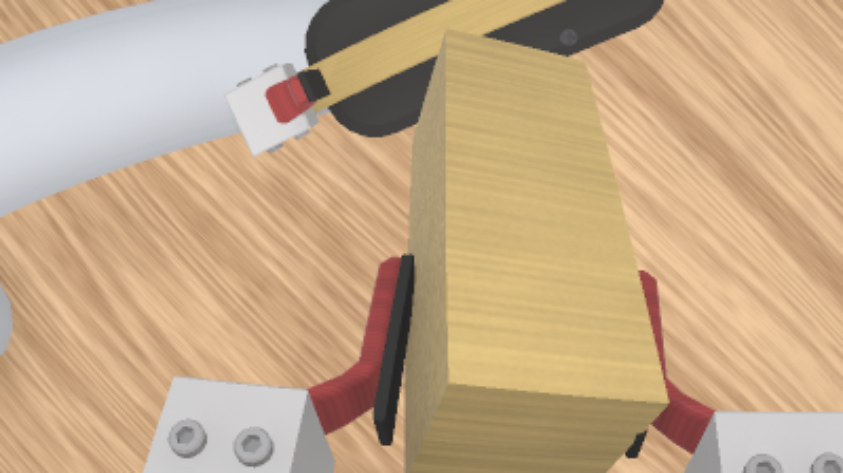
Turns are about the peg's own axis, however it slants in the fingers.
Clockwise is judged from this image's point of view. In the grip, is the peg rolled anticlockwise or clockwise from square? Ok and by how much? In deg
Clockwise, 16°
